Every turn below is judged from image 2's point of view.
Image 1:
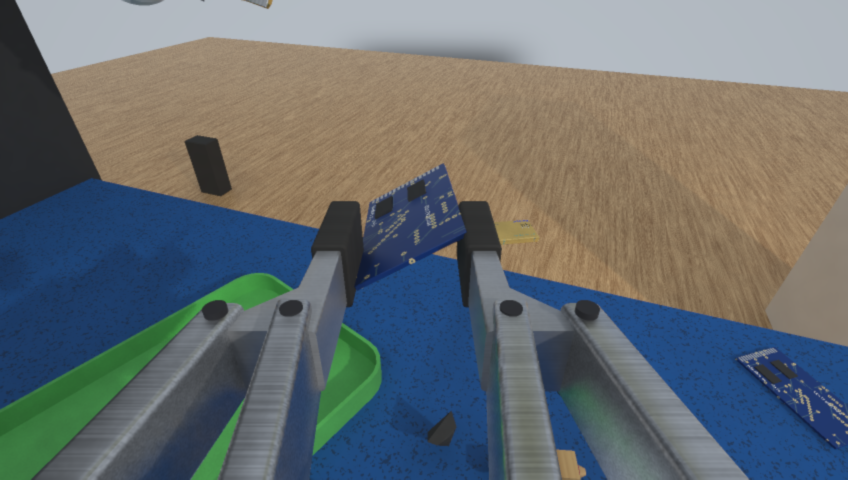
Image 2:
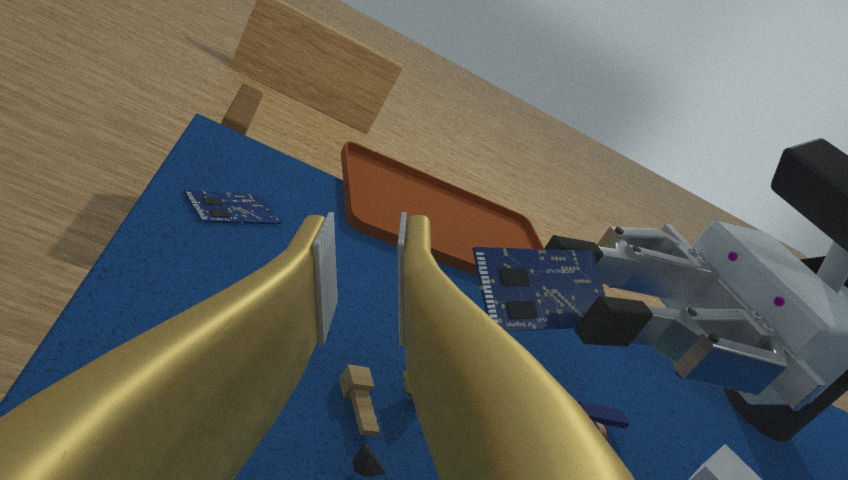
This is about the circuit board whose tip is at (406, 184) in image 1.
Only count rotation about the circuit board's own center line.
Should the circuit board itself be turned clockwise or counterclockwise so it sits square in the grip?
Counterclockwise

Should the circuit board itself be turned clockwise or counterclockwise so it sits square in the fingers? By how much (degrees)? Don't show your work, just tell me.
Counterclockwise, 28°
